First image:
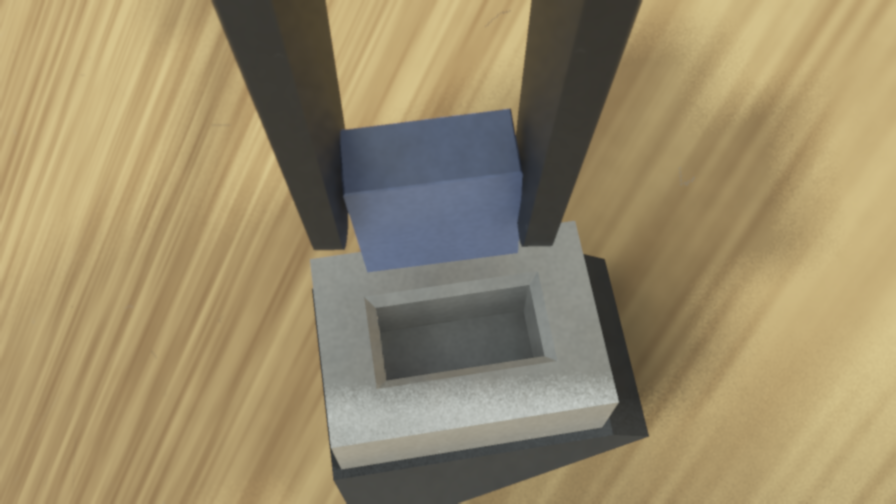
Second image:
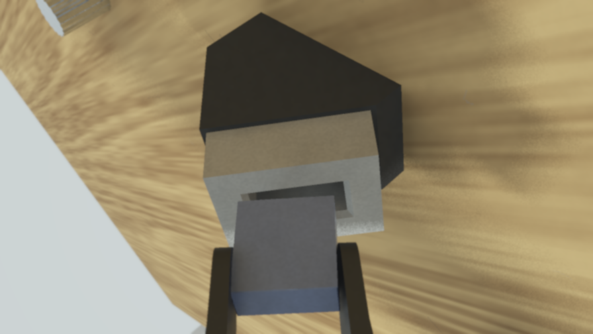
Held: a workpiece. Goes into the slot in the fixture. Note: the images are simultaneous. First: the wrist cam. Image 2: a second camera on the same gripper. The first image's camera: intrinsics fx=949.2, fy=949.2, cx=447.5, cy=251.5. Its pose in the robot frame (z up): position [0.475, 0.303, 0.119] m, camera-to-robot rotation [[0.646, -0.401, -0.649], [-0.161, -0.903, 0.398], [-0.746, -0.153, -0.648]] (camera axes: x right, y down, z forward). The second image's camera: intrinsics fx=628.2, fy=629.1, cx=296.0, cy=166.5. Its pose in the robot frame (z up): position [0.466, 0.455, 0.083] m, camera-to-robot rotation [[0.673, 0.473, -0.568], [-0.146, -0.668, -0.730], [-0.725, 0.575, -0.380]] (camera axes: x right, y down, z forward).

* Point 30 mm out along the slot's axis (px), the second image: [305, 325]
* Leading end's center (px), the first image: [439, 234]
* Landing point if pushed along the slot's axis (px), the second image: [286, 177]
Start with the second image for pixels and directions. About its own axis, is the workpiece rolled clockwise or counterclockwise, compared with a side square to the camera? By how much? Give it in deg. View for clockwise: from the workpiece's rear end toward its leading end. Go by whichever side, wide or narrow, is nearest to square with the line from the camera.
8° counterclockwise
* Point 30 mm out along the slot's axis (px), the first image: [464, 235]
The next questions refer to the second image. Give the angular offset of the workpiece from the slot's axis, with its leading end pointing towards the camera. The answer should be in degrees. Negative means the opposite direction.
0
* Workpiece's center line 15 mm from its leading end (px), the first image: [432, 179]
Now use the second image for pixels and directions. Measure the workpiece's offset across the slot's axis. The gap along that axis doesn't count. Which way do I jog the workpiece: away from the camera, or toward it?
away
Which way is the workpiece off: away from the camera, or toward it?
toward
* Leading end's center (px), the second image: [288, 210]
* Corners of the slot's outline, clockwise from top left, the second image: [247, 197], [343, 184], [347, 214], [256, 225]
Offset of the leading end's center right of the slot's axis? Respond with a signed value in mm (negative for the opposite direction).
-2.4
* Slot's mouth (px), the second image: [298, 205]
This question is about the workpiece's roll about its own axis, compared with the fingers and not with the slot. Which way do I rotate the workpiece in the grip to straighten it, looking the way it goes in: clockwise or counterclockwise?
clockwise
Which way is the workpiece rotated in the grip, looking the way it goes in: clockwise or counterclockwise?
counterclockwise
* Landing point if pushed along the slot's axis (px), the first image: [439, 262]
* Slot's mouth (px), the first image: [459, 328]
